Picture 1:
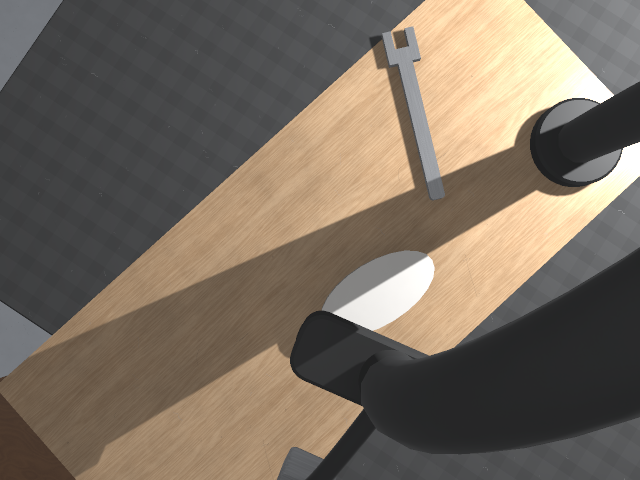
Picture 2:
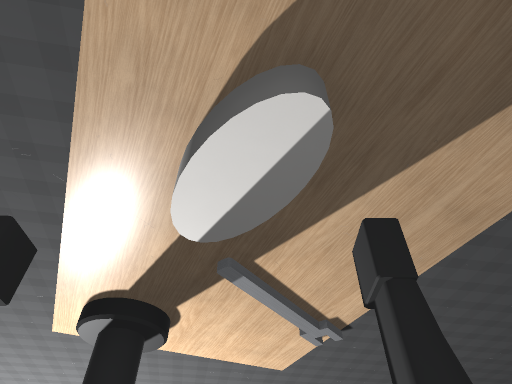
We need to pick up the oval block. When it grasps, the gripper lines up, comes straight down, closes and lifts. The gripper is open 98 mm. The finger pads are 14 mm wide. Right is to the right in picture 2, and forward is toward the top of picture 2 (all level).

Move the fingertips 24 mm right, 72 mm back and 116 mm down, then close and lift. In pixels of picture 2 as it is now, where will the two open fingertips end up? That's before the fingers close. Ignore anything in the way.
[191, 163] and [338, 164]

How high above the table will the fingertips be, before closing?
-12 mm

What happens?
A finger hits the oval block on the way in.
